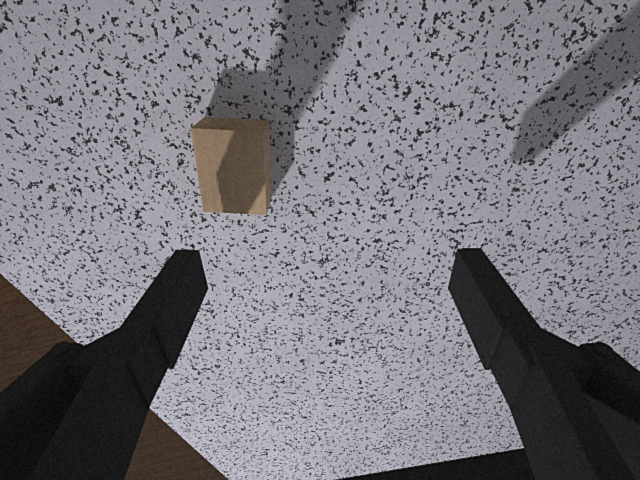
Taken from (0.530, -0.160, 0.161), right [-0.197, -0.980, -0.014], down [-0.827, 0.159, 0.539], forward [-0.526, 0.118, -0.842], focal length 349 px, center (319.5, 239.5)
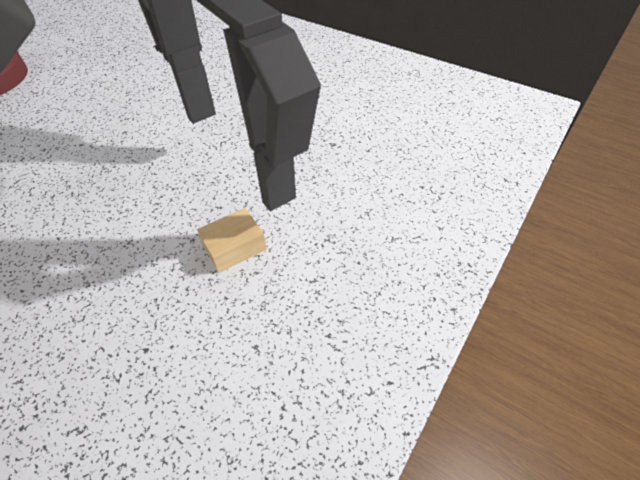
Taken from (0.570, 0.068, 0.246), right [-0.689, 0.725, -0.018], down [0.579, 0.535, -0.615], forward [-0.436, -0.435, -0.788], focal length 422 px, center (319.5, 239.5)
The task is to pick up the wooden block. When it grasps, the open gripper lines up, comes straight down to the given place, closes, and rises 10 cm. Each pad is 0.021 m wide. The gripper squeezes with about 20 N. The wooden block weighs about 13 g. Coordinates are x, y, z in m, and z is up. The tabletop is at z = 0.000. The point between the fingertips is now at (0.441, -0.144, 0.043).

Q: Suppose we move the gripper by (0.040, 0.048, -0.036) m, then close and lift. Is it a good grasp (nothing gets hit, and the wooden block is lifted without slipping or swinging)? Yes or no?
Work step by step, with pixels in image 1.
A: Open fingertips: (99, 170) and (322, 168)
Their height above the table: 0.006 m
Way in: clear.
The fingers overlap it by 0.013 m from their tips.
Width at the pads: 0.029 m
Once gripped, the pads press on it head-on.
Weight: about 13 g
Center of mass: (235, 166), 0.002 m horizontally from the middle of where it's gripped
The pads can hold that.
Answer: Yes
